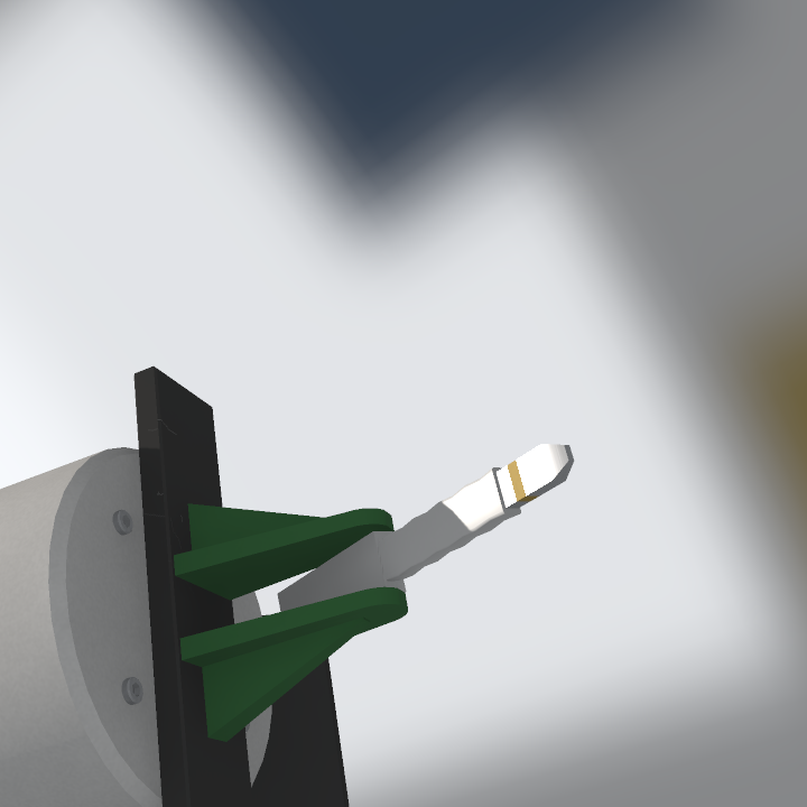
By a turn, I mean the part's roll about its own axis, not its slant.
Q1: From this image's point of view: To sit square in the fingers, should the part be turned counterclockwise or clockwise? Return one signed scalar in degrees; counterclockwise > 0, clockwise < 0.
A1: -6
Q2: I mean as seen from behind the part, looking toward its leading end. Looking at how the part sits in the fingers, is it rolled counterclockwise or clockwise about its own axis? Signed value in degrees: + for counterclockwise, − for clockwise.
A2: -6
